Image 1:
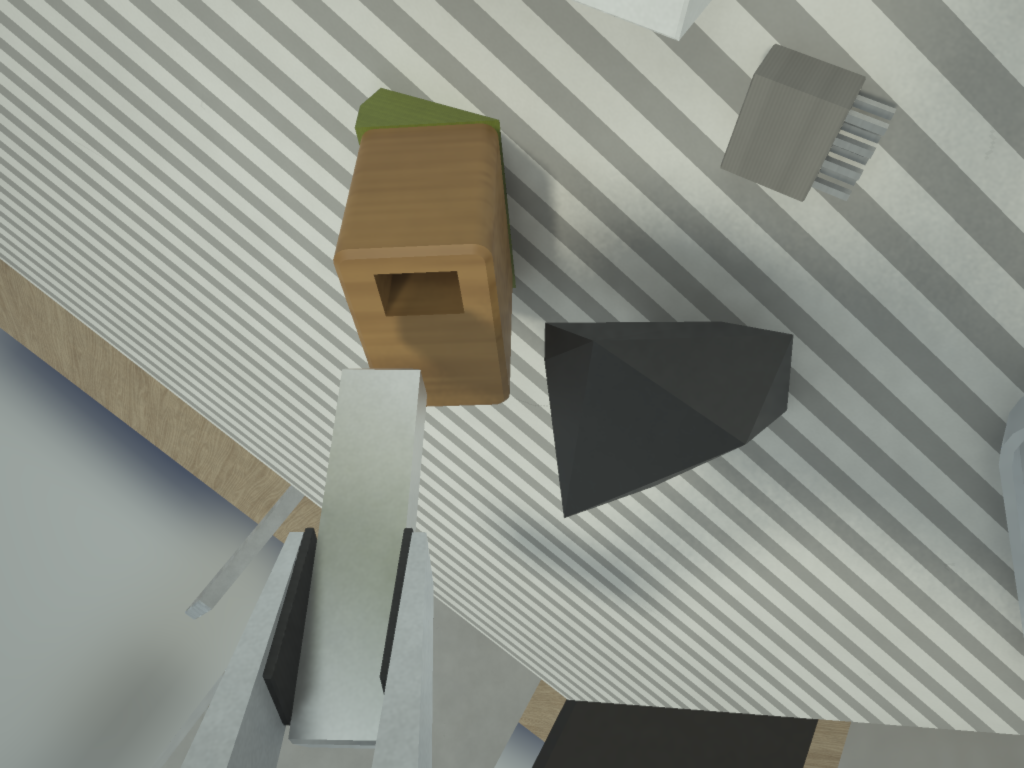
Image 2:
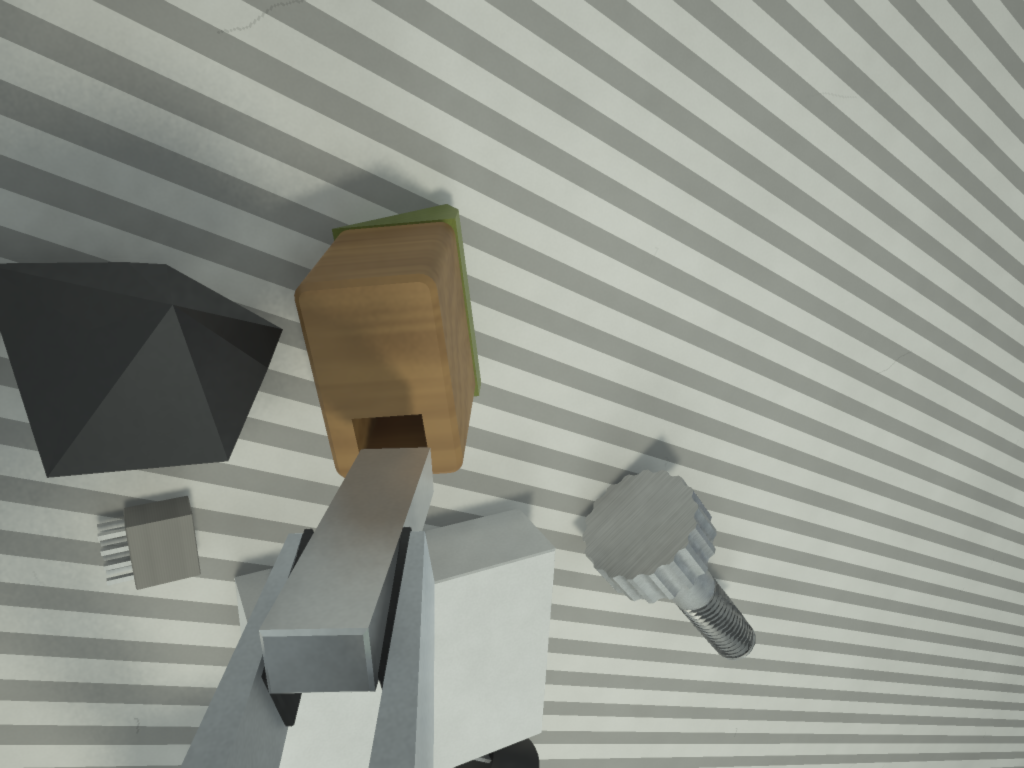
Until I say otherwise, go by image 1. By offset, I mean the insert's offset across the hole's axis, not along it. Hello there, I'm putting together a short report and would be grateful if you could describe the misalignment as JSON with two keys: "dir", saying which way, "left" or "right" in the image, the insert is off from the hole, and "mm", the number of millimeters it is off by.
{"dir": "left", "mm": 5}
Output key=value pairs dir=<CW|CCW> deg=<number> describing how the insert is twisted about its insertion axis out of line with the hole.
dir=CW deg=3
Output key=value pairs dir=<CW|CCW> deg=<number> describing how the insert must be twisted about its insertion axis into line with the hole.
dir=CCW deg=3
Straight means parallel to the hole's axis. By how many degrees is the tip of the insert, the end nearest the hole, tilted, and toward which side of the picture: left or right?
2° to the left
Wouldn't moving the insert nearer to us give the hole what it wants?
Yes
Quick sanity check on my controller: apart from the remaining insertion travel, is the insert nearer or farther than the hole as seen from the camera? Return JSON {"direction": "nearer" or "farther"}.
{"direction": "farther"}
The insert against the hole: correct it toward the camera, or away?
toward the camera
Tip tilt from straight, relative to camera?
10° toward the camera.
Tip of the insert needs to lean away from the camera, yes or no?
Yes
